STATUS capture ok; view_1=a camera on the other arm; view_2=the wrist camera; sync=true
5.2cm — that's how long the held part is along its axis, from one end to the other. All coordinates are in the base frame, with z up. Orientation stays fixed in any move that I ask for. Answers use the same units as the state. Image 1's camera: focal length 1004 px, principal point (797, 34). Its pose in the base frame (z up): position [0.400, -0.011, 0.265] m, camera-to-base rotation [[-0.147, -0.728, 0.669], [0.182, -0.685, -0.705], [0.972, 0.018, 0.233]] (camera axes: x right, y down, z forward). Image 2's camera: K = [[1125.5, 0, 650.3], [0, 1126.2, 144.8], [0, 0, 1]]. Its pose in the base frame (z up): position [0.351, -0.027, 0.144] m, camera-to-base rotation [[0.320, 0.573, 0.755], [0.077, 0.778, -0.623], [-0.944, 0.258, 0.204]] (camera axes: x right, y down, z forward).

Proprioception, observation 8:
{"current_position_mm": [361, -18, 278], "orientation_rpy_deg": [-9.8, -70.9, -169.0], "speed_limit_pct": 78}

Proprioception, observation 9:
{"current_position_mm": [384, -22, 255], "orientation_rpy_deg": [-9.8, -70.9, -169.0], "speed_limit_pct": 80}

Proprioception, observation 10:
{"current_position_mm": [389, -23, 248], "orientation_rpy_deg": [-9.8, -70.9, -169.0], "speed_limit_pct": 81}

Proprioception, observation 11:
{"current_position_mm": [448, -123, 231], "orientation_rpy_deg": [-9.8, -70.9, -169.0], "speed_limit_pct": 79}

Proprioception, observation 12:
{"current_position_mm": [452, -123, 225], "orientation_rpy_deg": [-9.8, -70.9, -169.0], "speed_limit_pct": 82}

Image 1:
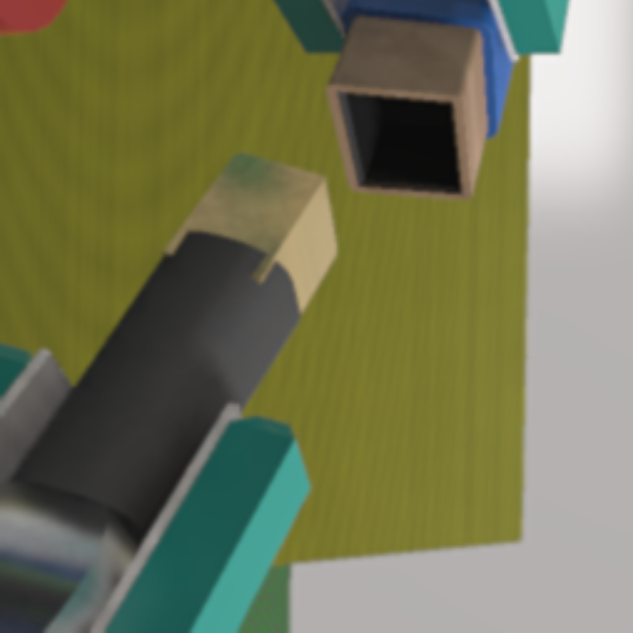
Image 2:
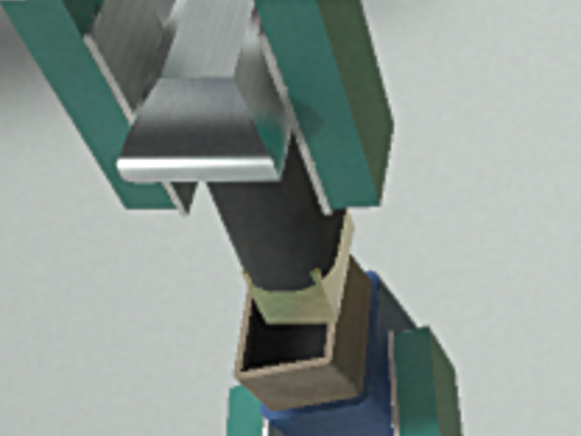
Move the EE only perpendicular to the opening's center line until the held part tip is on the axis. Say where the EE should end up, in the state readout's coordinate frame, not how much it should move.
[451, -126, 235]
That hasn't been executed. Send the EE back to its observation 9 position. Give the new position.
[384, -22, 255]
